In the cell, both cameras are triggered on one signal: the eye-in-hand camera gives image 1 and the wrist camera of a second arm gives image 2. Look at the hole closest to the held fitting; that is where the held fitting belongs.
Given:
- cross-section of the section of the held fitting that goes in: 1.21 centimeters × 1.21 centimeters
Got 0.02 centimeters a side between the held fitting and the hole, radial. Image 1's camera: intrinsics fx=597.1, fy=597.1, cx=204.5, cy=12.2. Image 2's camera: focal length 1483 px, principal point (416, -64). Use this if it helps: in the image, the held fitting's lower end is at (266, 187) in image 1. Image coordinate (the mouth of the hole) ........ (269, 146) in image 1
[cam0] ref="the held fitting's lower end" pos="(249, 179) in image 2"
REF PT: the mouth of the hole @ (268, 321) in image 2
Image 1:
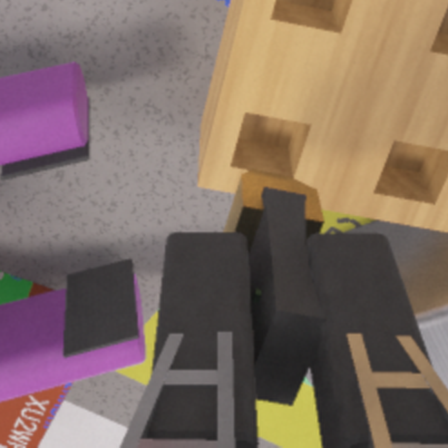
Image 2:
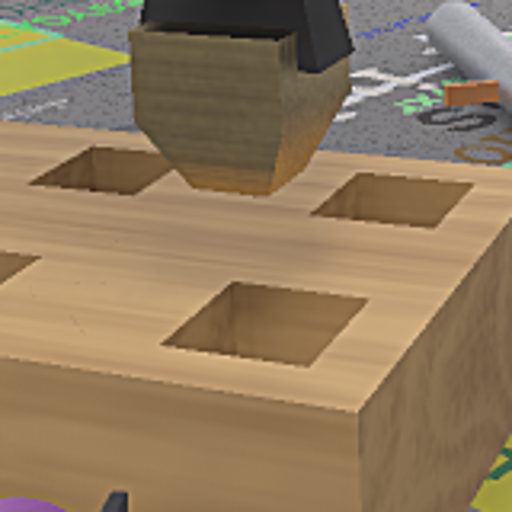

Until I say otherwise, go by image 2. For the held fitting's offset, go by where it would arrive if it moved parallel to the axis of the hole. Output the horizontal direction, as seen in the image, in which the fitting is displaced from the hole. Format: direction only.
left
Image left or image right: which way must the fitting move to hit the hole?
Image right
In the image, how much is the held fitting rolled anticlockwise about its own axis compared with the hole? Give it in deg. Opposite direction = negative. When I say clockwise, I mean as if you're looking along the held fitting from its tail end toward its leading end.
-1
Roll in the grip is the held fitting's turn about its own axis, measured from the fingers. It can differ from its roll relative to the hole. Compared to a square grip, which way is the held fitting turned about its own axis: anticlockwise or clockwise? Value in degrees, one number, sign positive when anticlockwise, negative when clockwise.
-14
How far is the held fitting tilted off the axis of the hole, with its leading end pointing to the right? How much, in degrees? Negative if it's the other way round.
0
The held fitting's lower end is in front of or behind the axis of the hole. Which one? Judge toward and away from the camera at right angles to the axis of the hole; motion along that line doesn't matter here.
In front
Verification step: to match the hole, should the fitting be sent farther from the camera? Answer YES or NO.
YES
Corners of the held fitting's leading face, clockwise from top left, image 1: (252, 168), (289, 176), (279, 205), (243, 198)
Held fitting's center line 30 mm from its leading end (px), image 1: (284, 352)
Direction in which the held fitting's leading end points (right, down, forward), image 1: [0.02, -0.39, 0.92]
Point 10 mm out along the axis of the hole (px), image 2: (262, 200)
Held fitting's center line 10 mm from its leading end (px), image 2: (243, 52)
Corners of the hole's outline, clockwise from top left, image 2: (158, 345), (232, 281), (370, 298), (308, 367)
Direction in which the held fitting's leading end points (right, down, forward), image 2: [0.03, 0.98, 0.18]
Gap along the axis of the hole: 12.3 mm
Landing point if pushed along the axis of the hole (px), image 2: (256, 329)
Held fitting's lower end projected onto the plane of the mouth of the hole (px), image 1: (261, 143)
